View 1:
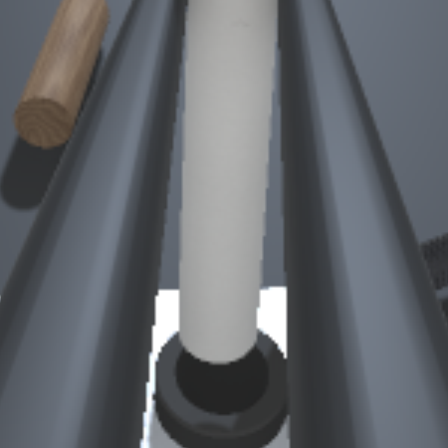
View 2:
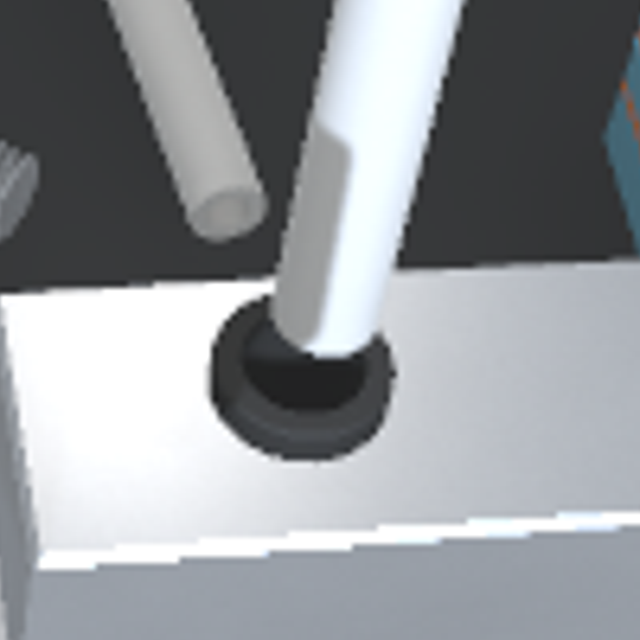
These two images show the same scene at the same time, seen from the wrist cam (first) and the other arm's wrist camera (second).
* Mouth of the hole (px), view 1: (222, 371)
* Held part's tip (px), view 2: (324, 312)
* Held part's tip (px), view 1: (217, 328)
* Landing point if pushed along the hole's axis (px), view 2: (313, 360)

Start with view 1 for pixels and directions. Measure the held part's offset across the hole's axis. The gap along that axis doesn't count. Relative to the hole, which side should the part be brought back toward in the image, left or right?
Right

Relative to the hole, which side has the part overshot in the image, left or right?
Left
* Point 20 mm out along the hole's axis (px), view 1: (228, 252)
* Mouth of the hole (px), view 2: (304, 361)
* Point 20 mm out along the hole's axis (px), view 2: (335, 227)
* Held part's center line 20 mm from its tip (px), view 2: (358, 172)
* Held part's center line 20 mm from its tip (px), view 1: (223, 204)
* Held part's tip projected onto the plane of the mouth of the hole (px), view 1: (215, 372)
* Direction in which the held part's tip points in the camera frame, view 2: [-0.04, 0.52, 0.85]
